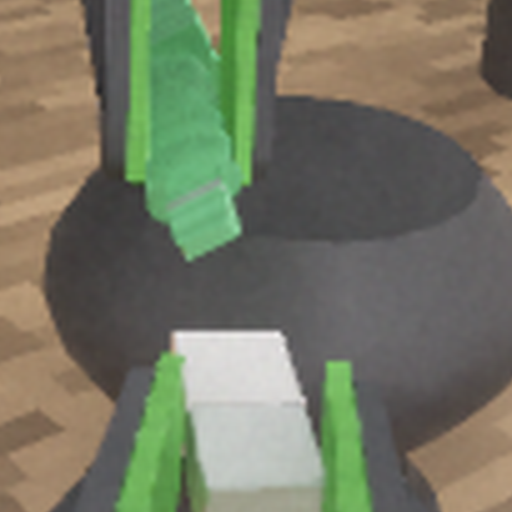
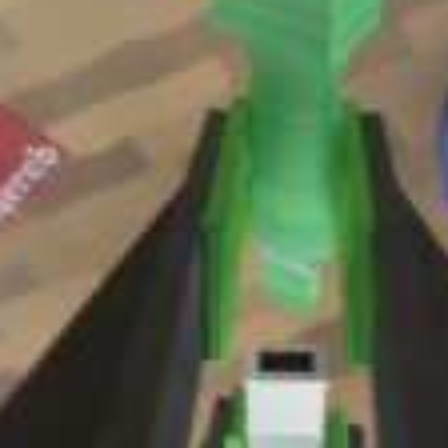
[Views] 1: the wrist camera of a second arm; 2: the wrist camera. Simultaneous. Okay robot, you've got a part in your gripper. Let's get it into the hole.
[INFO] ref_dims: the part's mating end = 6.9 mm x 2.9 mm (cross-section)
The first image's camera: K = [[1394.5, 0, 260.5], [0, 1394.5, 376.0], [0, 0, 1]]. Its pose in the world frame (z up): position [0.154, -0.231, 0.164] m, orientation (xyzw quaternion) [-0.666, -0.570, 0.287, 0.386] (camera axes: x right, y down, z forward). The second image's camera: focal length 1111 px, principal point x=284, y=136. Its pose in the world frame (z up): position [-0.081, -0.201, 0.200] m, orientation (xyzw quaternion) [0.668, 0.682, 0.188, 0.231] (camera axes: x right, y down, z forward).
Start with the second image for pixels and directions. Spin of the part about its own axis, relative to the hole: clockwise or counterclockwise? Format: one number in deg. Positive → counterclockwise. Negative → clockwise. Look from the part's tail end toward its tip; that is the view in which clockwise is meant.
-31
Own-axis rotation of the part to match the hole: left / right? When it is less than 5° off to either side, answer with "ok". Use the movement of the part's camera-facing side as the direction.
right
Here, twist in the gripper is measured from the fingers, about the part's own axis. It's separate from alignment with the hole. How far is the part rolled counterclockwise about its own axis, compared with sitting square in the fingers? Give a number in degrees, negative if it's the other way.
-31
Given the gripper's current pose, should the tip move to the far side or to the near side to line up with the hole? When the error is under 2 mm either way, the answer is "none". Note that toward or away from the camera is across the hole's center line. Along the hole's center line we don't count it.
far side
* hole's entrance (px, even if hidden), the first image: x=224, y=359
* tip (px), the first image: x=209, y=240
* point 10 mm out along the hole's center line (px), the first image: x=210, y=306
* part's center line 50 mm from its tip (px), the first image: x=158, y=56
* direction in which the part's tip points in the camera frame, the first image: [0.17, 0.59, -0.79]
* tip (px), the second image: x=290, y=298
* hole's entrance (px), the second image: x=285, y=361
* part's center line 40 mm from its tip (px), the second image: x=295, y=39
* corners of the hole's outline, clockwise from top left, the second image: x=258, y=350, x=313, y=352, x=313, y=373, x=257, y=371
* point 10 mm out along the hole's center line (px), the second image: x=286, y=313
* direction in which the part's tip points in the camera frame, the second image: [-0.01, 0.79, 0.62]
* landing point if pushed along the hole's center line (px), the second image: x=288, y=384
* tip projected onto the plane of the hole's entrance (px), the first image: x=232, y=326
